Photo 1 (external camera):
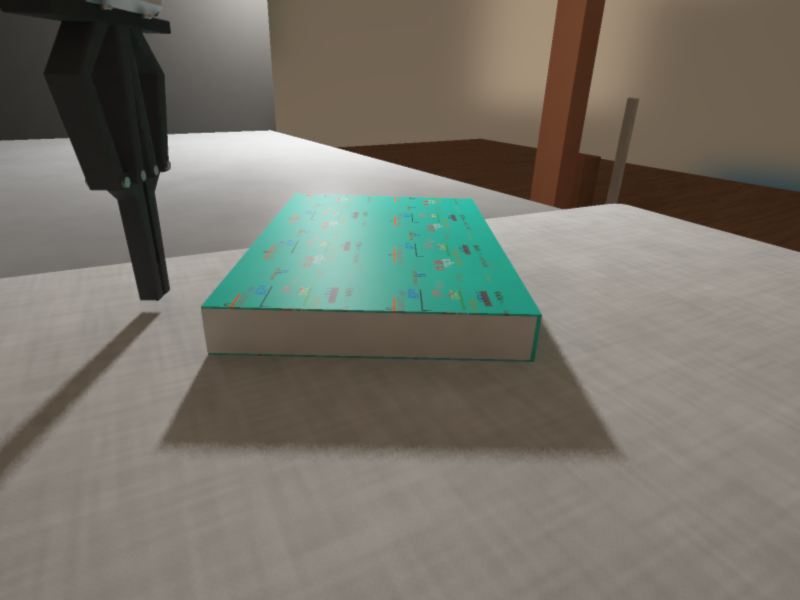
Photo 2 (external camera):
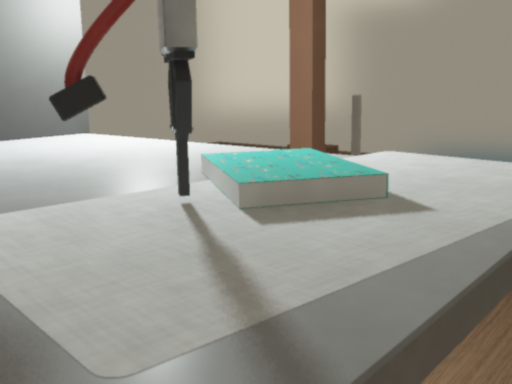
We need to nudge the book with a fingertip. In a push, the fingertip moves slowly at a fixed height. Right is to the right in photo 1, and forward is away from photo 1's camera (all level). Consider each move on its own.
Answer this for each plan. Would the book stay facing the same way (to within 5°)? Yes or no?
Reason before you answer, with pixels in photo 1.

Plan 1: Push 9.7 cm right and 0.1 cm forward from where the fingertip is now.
Center of mass: (379, 253)
Path: (155, 294) to (340, 299)
Looking along the push, its line passes 6.0 cm right of the center of mass.
Pushing on the right turns it counterclockwise.
Answer: No

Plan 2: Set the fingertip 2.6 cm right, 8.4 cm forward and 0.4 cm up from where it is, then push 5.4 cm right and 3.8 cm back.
Center of mass: (379, 253)
Path: (249, 239) to (321, 260)
Looking along the push, its line passes 3.2 cm right of the center of mass.
Pushing on the right turns it counterclockwise.
Answer: No
